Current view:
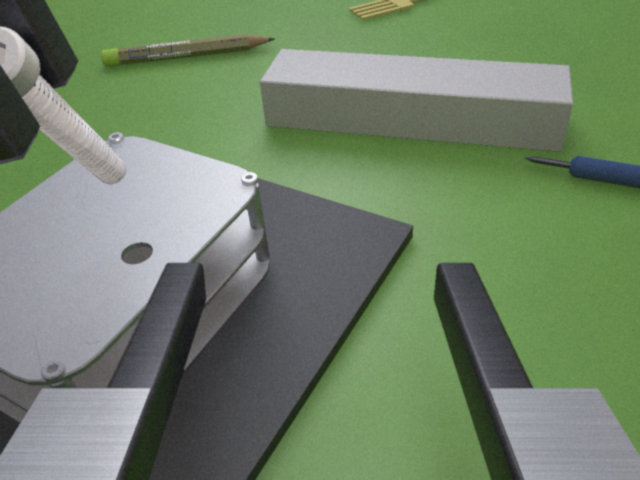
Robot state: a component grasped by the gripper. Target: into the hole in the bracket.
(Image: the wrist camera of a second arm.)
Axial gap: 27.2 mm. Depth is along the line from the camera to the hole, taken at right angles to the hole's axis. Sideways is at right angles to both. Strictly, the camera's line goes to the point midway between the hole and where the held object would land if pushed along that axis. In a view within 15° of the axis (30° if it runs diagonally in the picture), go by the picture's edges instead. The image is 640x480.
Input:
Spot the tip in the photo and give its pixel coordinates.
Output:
(112, 170)

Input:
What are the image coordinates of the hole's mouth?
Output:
(137, 253)

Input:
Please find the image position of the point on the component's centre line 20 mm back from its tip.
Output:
(77, 139)

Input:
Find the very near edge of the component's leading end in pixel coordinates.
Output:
(118, 182)

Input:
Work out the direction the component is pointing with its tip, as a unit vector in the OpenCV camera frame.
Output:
[0.06, 0.25, 0.97]

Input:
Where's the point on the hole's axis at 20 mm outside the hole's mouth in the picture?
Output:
(117, 198)

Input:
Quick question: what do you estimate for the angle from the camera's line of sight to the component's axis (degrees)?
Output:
31

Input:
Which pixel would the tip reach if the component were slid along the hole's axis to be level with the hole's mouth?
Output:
(139, 246)

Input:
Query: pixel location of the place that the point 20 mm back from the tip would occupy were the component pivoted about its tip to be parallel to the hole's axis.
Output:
(87, 102)

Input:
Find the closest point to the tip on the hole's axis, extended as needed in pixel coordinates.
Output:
(109, 176)

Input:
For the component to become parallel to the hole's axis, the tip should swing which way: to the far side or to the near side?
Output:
Near side

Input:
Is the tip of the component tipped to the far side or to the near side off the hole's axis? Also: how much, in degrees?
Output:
30° to the far side

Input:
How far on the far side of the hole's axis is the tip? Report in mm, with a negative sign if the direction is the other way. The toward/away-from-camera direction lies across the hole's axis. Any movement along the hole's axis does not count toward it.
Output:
2.3

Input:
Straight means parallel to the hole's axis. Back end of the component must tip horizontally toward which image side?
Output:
Right

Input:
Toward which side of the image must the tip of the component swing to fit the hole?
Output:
Left

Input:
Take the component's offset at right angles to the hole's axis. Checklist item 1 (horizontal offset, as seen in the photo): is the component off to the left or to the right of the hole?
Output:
Right

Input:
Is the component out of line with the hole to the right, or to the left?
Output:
right
